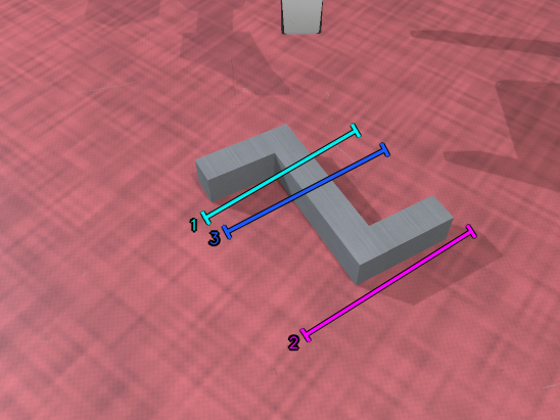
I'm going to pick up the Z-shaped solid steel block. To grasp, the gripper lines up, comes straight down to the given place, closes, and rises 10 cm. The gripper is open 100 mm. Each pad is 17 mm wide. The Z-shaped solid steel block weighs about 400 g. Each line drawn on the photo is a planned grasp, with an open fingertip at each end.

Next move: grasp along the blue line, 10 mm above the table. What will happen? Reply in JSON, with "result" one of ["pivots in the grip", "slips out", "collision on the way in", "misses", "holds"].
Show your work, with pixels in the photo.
Open fingertips: [226, 232] and [384, 149]
Way in: clear.
The fingers overlap it by 8 mm from their tips.
Width at the pads: 16 mm
Once gripped, the pads press on it head-on.
Weight: about 400 g
Center of mass: [318, 199], 7 mm horizontally from the middle of where it's gripped
The pads can hold that.
Answer: {"result": "holds"}
